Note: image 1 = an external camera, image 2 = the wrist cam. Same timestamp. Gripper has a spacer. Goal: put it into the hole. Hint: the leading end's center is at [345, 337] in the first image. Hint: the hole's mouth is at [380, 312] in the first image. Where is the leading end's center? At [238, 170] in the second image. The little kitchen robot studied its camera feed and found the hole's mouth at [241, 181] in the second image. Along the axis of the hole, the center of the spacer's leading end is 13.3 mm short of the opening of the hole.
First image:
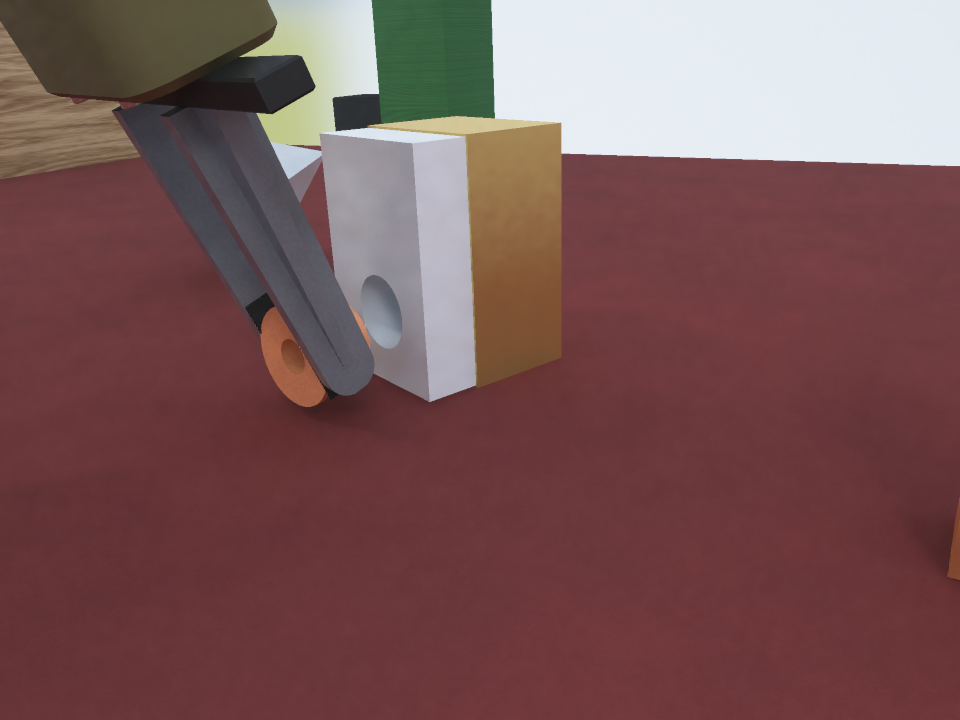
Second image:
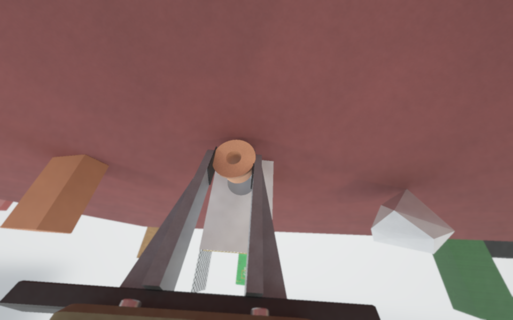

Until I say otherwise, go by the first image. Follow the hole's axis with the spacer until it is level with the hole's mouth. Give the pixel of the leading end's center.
[386, 325]
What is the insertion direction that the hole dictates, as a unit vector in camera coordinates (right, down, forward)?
[0.77, -0.26, 0.58]
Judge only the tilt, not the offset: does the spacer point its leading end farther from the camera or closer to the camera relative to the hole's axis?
Farther
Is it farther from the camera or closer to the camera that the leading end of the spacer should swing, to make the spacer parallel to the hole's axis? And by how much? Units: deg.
Closer, 9 deg
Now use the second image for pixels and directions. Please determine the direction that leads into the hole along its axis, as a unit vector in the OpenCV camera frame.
[-0.08, 0.48, 0.87]
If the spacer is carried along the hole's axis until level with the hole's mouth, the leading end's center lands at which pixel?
[238, 177]
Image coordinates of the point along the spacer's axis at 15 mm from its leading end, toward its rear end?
[234, 159]
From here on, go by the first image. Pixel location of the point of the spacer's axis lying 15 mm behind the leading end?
[300, 354]
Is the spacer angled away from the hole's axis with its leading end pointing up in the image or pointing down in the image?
Up
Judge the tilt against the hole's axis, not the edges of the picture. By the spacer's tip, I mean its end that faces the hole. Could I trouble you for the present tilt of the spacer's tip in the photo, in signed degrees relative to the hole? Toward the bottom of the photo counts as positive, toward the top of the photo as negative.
-4°
